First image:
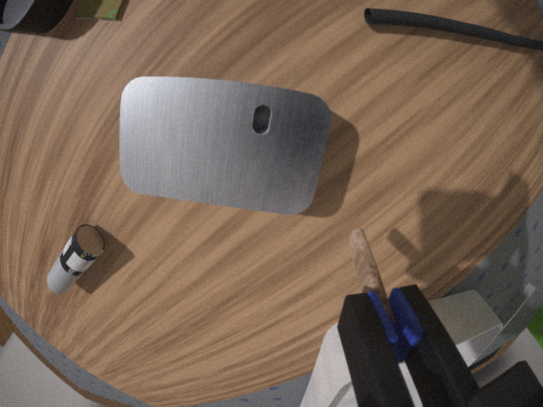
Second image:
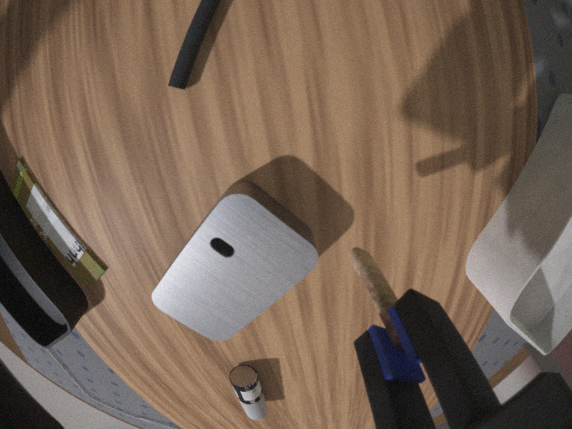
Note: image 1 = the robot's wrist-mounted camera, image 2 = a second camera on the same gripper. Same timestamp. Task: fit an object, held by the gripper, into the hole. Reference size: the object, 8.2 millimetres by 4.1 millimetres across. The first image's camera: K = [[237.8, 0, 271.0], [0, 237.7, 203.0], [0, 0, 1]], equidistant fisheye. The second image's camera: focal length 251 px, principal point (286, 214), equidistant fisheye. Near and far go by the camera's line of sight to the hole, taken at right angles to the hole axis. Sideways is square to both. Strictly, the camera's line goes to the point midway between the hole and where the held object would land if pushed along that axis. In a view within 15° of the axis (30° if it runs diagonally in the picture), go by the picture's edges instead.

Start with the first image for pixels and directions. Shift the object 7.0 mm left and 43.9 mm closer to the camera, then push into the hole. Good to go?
Not yet. Swing the object's back end 9 degrees right and 8 degrees closer to the camera, pivoting on its tip. Roll it 10 degrees clockwise, as seen from its back end. Then make that move, and slide it straight in.
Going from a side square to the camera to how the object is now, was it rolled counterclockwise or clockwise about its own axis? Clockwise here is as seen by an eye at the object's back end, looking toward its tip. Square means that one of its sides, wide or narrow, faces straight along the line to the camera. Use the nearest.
clockwise
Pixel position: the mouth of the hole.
(261, 119)
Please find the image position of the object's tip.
(356, 237)
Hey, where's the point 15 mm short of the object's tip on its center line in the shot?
(368, 275)
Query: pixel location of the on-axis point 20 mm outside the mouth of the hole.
(260, 125)
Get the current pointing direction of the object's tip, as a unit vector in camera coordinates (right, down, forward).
[0.02, -0.58, 0.81]
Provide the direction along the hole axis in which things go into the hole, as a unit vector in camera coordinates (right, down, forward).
[-0.03, -0.41, 0.91]
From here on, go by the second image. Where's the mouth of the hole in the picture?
(222, 247)
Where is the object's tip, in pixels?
(359, 254)
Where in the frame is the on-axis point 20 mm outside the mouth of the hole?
(209, 283)
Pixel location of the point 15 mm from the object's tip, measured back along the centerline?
(381, 292)
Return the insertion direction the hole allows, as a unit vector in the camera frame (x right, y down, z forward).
[-0.03, -0.41, 0.91]
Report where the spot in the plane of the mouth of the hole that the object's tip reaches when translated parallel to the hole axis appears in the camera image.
(346, 229)
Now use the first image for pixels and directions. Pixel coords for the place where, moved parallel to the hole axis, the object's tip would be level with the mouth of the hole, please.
(341, 214)
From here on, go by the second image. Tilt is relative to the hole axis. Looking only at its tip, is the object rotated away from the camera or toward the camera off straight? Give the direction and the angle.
Toward the camera, 9°
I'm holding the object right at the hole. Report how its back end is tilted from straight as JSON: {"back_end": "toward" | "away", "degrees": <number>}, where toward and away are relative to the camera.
{"back_end": "away", "degrees": 9}
